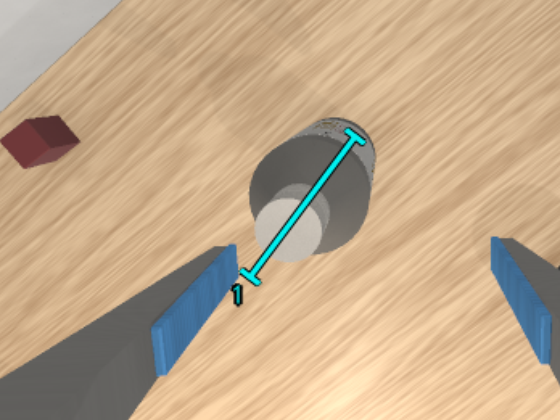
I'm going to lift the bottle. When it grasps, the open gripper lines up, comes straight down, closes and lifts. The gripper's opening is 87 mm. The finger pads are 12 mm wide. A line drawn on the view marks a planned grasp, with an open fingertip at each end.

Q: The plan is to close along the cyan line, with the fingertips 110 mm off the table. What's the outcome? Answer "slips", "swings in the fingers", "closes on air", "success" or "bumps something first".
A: success
